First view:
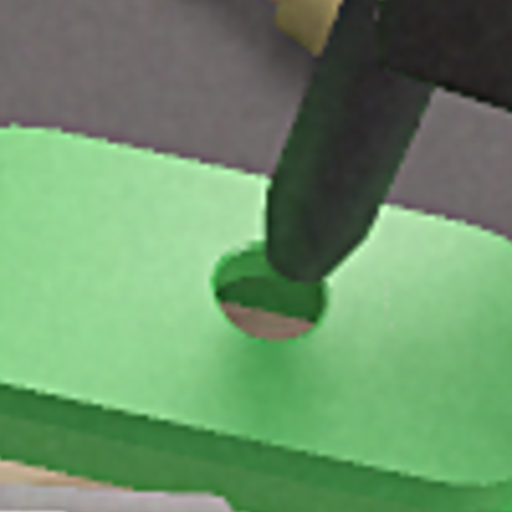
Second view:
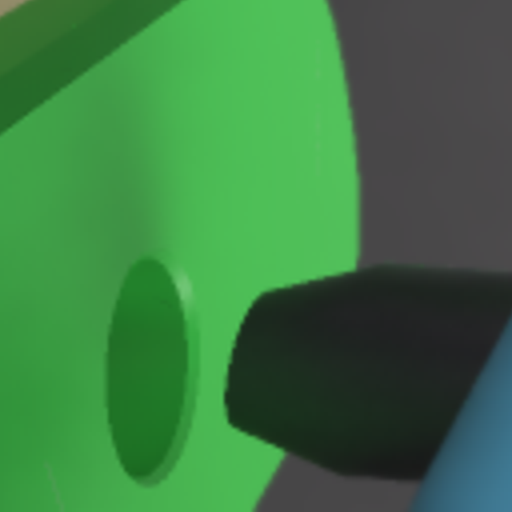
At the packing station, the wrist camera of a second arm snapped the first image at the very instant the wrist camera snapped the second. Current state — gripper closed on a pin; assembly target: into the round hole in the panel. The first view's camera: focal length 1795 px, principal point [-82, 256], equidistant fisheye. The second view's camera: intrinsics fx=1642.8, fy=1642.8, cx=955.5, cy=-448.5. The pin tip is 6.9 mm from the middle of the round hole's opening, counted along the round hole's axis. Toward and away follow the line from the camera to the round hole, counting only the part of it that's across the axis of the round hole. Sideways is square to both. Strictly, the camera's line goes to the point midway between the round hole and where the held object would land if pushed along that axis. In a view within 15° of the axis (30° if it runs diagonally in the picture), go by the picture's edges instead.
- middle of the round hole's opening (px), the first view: [271, 290]
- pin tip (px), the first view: [297, 258]
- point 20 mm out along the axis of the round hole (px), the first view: [306, 183]
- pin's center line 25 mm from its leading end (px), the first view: [370, 88]
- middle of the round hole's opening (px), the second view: [155, 363]
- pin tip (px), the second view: [253, 358]
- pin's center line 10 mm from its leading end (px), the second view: [405, 369]
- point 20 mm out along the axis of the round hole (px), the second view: [462, 308]
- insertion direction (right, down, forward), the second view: [-0.99, 0.15, -0.08]
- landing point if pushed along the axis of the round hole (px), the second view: [145, 378]
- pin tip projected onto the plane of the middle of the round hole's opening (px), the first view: [285, 292]

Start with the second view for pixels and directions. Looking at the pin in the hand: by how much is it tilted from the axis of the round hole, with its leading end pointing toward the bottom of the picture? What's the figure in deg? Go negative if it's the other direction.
-13

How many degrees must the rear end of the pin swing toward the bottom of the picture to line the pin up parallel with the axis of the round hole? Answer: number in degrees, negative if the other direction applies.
-13

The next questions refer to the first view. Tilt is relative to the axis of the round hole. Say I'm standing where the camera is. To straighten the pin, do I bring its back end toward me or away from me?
Toward

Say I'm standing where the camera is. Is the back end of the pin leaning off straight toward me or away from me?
Away
